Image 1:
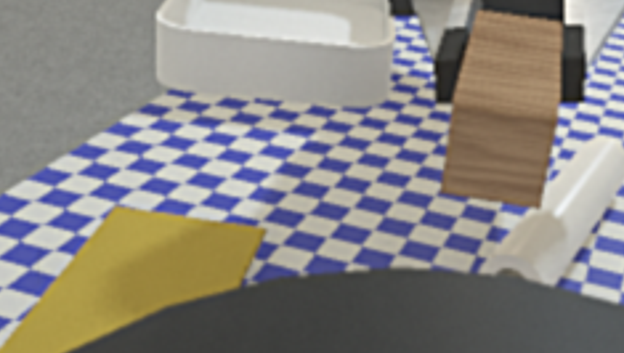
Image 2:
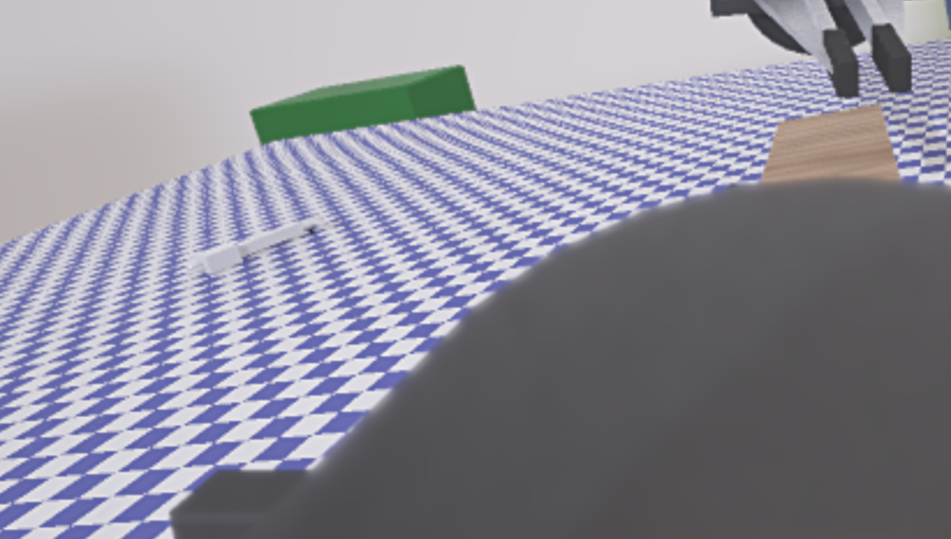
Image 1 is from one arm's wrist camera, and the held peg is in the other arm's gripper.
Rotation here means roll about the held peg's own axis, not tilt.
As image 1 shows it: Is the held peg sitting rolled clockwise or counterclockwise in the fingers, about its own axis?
Clockwise
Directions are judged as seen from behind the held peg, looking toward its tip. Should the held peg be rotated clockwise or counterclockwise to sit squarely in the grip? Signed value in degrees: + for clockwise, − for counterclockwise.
+10
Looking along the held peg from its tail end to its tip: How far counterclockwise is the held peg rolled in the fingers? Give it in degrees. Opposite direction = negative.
+10
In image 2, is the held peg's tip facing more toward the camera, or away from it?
Away
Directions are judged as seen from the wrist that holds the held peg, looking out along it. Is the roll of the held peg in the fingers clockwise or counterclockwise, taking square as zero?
Counterclockwise
